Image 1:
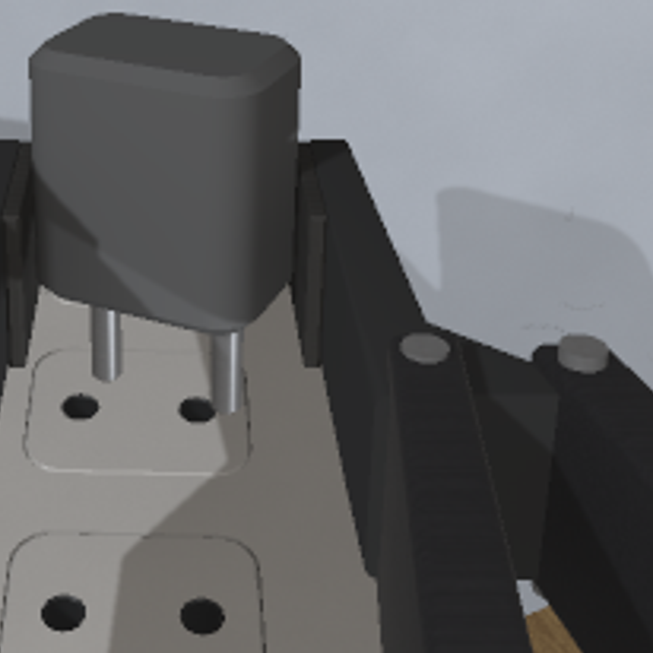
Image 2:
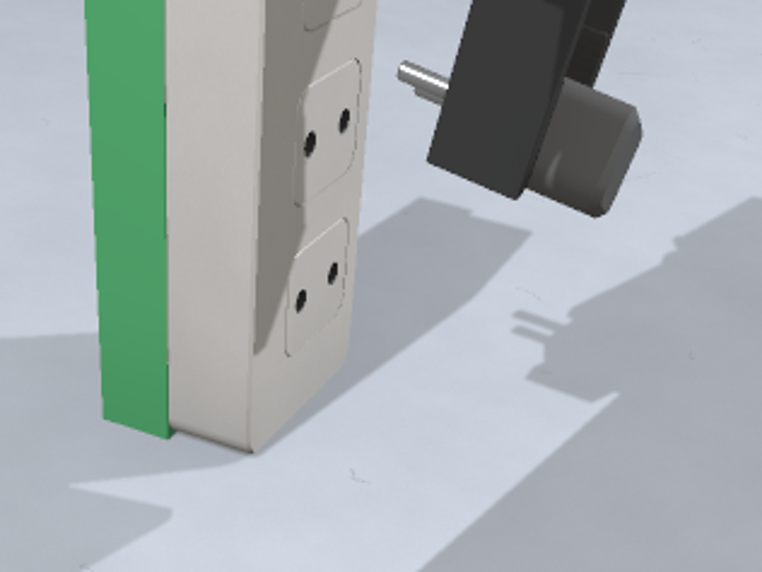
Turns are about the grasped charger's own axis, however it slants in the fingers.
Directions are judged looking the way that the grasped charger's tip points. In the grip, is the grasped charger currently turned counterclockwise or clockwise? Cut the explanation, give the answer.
clockwise
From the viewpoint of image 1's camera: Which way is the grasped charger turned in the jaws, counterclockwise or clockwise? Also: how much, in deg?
26.2° clockwise
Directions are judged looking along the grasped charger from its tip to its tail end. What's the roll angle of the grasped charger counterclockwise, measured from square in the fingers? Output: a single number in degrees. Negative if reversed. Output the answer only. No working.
26.2
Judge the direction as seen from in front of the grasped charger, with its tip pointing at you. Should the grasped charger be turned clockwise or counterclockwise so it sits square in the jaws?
clockwise
